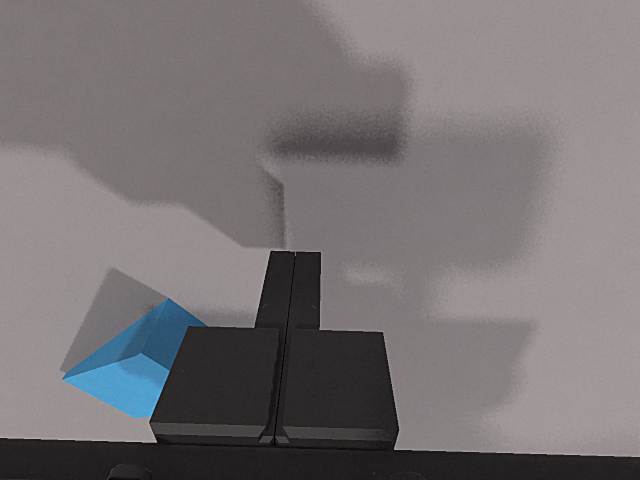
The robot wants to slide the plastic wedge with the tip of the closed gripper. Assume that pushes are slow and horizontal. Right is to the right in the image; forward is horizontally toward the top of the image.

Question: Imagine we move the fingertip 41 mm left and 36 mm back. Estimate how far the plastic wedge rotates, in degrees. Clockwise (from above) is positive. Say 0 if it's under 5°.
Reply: 0
